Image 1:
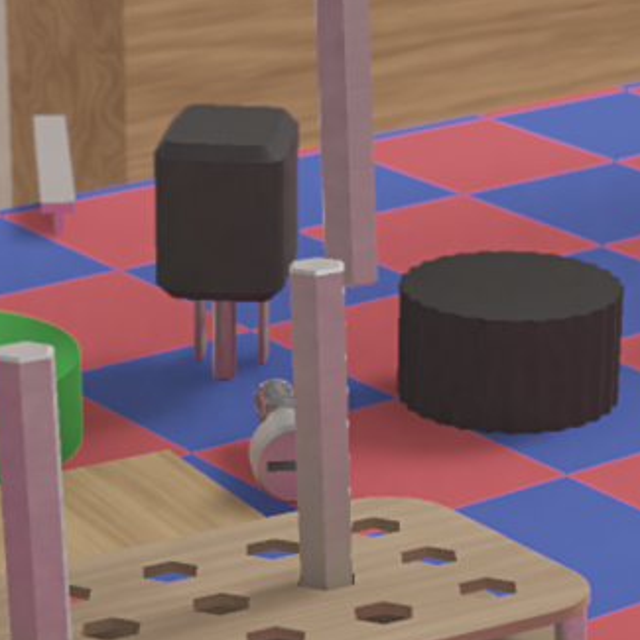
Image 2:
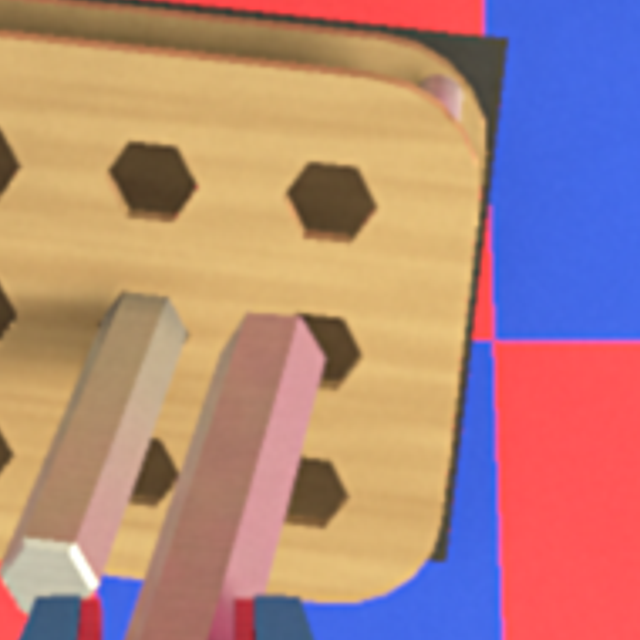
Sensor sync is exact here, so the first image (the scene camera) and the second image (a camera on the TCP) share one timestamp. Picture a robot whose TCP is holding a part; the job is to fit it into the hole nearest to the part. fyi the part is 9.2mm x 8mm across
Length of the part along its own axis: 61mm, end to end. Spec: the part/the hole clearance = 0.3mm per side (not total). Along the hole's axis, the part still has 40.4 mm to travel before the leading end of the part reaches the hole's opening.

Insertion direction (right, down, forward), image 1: [0.03, 0.95, 0.32]
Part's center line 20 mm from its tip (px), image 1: [347, 156]
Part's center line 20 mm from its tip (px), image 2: [241, 462]

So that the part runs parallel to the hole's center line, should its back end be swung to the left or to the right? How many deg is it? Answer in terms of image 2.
0°
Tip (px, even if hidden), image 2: [273, 352]
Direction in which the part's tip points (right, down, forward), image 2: [0.14, -0.46, 0.88]
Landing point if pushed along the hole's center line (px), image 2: [325, 170]

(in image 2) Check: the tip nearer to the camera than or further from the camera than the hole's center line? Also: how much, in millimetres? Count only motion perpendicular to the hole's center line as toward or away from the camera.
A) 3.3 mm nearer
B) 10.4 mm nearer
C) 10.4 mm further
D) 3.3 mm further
A

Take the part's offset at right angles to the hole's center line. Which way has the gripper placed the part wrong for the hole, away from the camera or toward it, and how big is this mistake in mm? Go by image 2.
Toward the camera, 3.3 mm.
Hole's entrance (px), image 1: [373, 527]

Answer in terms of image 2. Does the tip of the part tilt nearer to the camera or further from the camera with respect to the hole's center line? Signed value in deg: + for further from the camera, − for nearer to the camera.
0
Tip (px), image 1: [351, 281]

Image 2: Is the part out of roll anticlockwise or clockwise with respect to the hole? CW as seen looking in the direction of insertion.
Anticlockwise
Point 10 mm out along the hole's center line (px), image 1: [371, 468]
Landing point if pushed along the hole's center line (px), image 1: [358, 522]
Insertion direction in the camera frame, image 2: [0.14, -0.47, 0.87]

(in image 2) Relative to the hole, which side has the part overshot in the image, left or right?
Left

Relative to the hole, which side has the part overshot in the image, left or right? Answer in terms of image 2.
Left
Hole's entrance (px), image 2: [329, 202]
